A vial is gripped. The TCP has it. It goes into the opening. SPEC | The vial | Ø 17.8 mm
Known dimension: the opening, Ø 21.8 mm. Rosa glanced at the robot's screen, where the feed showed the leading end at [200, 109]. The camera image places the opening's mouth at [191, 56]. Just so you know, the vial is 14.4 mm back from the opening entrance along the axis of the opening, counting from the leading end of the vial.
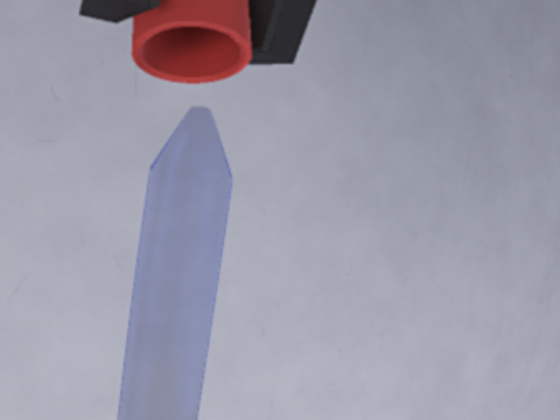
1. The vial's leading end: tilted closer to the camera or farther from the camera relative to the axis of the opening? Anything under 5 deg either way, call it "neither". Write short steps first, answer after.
If it were straight, the vial would be seen about 60° from end-on
It's seen about 67° from end-on
Its rear end leans 67 - 60 = 7° farther from the camera, so its leading end points closer to the camera
=> closer
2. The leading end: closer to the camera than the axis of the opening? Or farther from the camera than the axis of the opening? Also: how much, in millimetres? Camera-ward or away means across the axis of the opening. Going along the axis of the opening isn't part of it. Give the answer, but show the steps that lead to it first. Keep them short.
Leading end at [200, 109], opening at [191, 56]
Gap along the axis ≈ 14.4 mm
Pushed straight in, it lands at [200, 60]
Its miss has a component of 4.0 px farther from the camera
Scale that way ≈ 2.33 px/mm
Offset = 4.0 / 2.33 = 1.7 mm
=> farther, 1.7 mm
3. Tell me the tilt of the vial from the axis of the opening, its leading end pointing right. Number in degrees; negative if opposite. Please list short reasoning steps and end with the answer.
Leading end at [200, 109]
50 mm back along its center line: [170, 325]
If it were straight, that would be at [200, 327]
The difference has a component of 30.6 px left
At about 4.81 px/mm, that's 30.6 / 4.81 = 6.4 mm
Its rear end leans asin(6.4 / 50) = 7° that way, so its leading end points right
=> 7
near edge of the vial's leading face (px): [200, 106]
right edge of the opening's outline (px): [240, 57]
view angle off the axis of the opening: 54 deg
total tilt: 10 deg
